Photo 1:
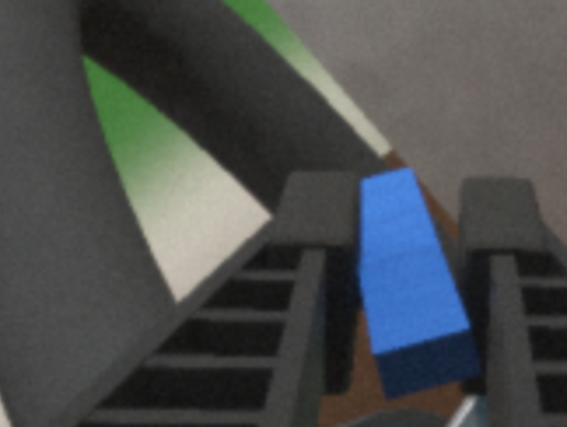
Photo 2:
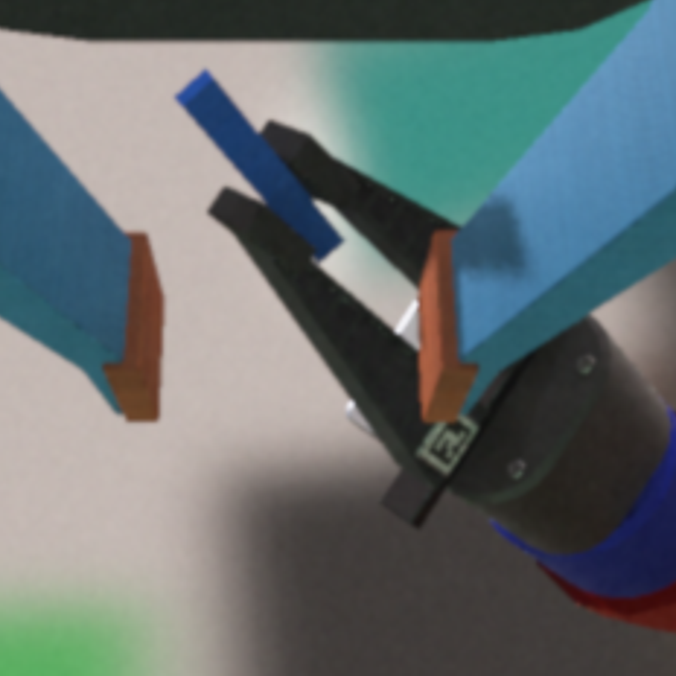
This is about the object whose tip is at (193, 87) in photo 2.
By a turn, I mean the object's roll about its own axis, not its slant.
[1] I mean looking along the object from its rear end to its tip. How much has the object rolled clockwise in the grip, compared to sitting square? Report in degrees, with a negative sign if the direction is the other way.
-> -16
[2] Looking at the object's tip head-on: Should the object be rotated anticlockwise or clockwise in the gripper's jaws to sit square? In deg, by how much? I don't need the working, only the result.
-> anticlockwise, 16 deg
